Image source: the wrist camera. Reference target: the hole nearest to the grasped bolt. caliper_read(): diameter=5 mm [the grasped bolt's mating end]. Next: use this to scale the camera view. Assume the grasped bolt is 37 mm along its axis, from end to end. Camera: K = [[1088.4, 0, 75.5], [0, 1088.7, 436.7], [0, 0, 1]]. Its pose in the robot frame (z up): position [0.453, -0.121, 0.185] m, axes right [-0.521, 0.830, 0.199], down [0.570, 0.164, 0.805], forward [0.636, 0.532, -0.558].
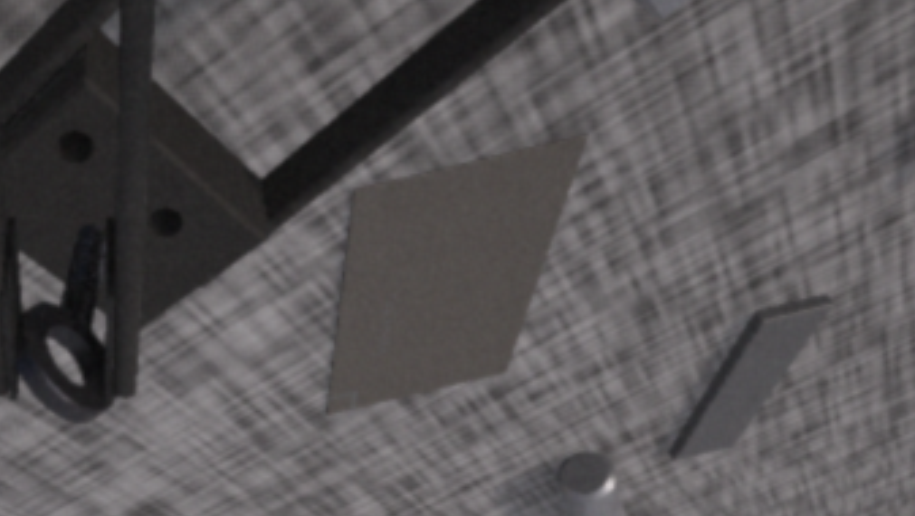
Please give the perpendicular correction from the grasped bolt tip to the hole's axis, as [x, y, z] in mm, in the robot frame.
[0.6, -3.2, -0.8]

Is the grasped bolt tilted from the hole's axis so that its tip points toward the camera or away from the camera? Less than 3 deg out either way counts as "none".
Away

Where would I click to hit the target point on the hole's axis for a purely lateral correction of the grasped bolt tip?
(71, 230)

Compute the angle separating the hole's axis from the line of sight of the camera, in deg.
34.5 deg

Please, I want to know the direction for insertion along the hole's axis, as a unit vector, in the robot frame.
[-0.03, 0.24, -0.97]

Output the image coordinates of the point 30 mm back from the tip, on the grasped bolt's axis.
(64, 367)

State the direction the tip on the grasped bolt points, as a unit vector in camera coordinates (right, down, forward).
[0.13, -0.67, 0.73]

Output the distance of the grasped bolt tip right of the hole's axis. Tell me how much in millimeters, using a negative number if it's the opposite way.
3

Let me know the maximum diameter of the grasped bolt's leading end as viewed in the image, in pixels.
33 px

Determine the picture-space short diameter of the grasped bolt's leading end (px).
28 px

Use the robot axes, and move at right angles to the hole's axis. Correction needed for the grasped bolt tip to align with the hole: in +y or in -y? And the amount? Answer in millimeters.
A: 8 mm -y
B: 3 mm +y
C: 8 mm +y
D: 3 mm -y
D

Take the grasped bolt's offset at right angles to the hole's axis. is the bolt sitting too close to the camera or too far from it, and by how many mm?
too far from the camera, 1 mm

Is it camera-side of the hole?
No.

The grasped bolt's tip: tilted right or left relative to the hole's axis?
Right

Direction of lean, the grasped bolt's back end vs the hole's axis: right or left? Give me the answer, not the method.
Left

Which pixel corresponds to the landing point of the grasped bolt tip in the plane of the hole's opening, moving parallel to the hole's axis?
(95, 154)

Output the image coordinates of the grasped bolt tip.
(93, 238)

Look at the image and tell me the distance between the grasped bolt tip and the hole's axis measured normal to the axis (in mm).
3 mm
